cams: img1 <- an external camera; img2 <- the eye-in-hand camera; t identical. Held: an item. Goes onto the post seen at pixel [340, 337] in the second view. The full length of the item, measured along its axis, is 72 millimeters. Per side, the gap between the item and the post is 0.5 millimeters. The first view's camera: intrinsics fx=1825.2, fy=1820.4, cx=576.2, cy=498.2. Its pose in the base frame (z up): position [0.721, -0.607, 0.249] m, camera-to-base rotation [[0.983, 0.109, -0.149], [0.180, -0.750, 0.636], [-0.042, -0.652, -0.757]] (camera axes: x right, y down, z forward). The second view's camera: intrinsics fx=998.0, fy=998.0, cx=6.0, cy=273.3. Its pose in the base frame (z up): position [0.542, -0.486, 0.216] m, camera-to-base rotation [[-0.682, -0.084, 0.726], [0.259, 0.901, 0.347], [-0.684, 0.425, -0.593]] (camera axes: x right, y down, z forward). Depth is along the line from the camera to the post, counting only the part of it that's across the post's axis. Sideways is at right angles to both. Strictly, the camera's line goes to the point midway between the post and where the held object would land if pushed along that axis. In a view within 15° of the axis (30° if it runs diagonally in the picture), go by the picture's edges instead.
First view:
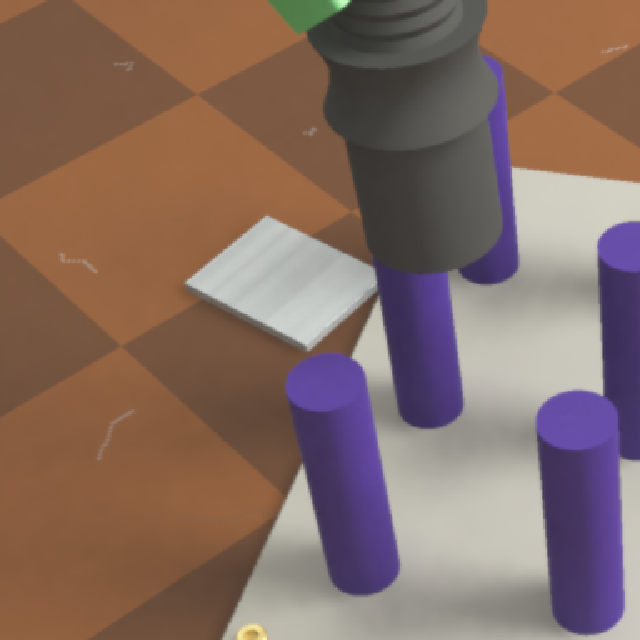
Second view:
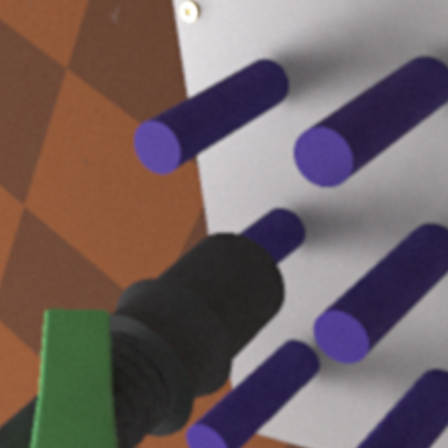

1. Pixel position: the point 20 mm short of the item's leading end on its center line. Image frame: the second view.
(183,328)
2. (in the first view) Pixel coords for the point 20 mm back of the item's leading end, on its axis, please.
(415,120)
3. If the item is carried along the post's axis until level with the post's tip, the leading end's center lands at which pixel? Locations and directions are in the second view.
(276,248)
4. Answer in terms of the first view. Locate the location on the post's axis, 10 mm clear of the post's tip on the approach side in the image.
(395,167)
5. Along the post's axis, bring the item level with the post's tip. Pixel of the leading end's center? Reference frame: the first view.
(443,301)
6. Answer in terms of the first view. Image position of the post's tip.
(402,215)
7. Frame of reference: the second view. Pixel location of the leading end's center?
(237,278)
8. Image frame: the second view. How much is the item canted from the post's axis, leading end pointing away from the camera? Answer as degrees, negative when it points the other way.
0.8
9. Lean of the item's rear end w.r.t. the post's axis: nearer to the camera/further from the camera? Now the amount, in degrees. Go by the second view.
0.8° nearer
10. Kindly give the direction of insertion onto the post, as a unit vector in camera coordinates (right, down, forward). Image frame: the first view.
[0.04, 0.65, 0.76]
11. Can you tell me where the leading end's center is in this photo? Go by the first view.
(434,230)
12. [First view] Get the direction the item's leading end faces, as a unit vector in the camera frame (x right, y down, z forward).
[0.08, 0.68, 0.73]
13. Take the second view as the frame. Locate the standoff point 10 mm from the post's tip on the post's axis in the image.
(316,360)
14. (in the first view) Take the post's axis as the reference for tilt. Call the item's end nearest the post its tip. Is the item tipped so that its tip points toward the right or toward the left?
Its tip points toward the right.
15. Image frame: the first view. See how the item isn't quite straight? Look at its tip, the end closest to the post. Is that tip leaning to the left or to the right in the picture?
Right
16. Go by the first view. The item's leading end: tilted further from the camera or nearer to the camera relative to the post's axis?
Nearer
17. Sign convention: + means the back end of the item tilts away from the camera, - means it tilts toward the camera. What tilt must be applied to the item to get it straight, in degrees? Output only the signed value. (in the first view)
-2.7
